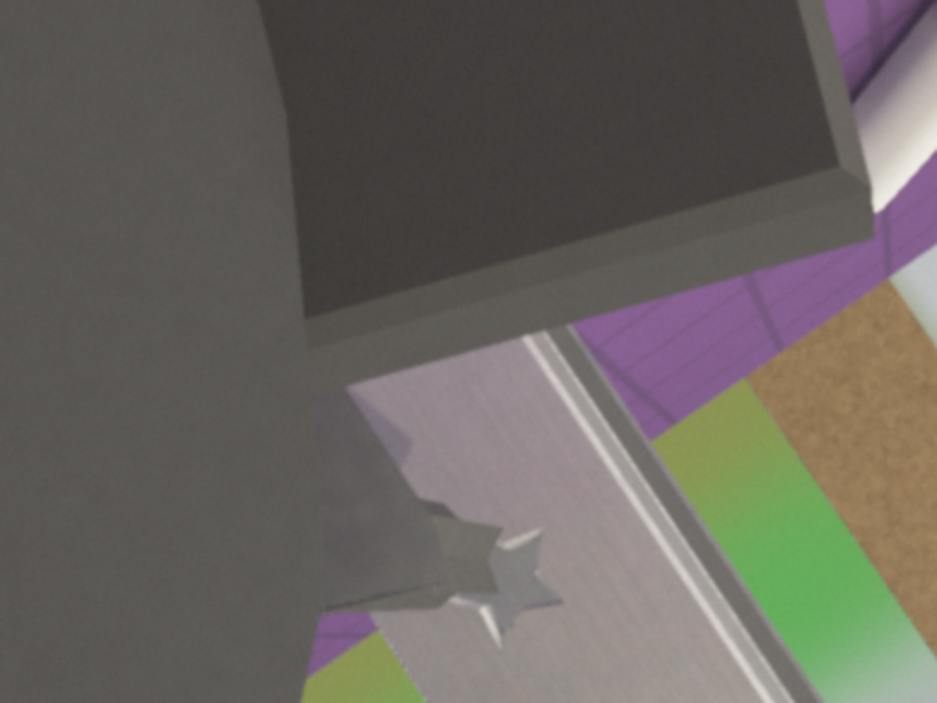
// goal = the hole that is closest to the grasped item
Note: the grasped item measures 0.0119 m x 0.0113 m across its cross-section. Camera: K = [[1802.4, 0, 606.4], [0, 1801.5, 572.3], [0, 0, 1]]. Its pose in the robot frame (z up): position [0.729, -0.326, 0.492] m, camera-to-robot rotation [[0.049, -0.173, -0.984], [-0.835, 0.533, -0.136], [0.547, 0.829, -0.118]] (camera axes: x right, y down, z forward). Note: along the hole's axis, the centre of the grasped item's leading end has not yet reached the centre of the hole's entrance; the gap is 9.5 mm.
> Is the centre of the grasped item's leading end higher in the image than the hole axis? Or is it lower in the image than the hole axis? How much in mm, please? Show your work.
Leading end at [457, 557], hole at [502, 580]
Gap along the axis ≈ 9.5 mm
Pushed straight in, it lands at [477, 560]
Its miss has a component of 20.0 px toward the top of the picture
Scale that way ≈ 8.54 px/mm
Offset = 20.0 / 8.54 = 2.3 mm
So: 2.3 mm higher
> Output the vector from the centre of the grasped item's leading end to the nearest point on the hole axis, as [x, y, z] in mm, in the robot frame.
[0.3, -1.1, 3.6]
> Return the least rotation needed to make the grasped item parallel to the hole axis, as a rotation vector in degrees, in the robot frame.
[0, 2, 0]
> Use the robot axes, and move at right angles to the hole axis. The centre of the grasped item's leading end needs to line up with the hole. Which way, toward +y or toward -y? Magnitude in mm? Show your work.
Move to the right ≈ 2.9 mm, along [0.21, -0.80, 0.56]
Move toward the bottom of the picture ≈ 2.3 mm, along [-0.14, 0.54, 0.83]
y: 2.9 × -0.8 + 2.3 × 0.54 = -1.1 mm
So: 1.1 mm -y
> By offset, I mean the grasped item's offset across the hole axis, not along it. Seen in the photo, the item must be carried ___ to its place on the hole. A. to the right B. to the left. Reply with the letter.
A
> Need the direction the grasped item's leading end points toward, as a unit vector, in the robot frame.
[-0.97, -0.25, -0.03]
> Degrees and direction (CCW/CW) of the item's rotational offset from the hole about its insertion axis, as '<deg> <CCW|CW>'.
20 CW
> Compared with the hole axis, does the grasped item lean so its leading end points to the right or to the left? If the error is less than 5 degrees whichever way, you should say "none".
none
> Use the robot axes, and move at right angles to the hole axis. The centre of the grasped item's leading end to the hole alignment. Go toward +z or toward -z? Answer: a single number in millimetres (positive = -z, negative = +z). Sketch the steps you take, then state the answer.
Move to the right ≈ 2.9 mm, along [0.21, -0.80, 0.56]
Move toward the bottom of the picture ≈ 2.3 mm, along [-0.14, 0.54, 0.83]
z: 2.9 × 0.56 + 2.3 × 0.83 = 3.5 mm
So: -3.5
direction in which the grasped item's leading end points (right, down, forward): [0.15, 0.01, 0.99]
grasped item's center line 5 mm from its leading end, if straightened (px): [446, 555]
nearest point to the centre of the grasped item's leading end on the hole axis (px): [483, 578]
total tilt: 2 degrees
